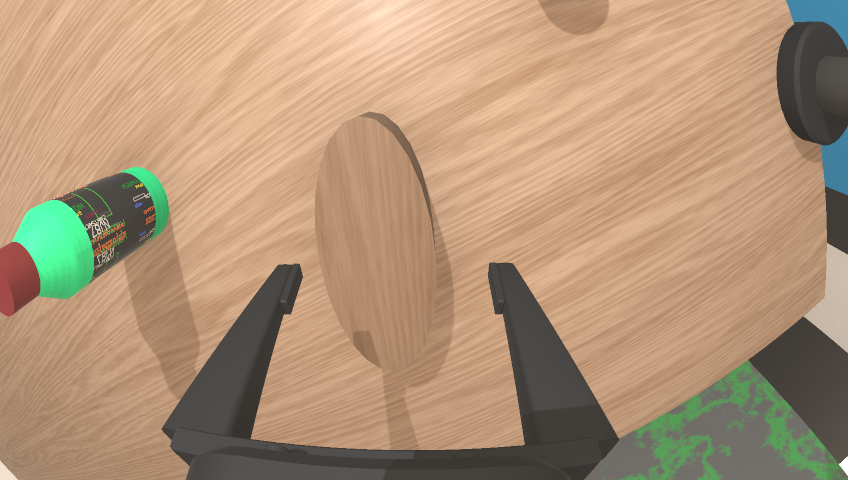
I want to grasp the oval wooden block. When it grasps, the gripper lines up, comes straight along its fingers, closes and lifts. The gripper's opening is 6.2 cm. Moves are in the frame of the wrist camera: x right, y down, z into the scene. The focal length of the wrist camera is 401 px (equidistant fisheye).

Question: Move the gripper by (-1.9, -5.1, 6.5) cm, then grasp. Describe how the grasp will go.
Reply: It's held firmly, and lifts cleanly.

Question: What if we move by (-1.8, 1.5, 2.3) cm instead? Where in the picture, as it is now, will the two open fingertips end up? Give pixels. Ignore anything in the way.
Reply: (276, 303) and (430, 304)

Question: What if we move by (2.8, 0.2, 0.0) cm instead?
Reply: (384, 276) and (568, 273)

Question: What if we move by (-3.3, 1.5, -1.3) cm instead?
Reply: (201, 316) and (384, 323)

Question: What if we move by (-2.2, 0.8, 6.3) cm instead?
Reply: (297, 276) and (421, 276)

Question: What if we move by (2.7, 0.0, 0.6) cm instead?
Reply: (382, 269) and (559, 266)

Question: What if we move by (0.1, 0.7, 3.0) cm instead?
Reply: (327, 281) and (479, 280)

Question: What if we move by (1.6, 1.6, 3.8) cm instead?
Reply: (366, 301) and (511, 299)

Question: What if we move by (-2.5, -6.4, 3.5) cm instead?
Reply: (276, 119) and (414, 112)
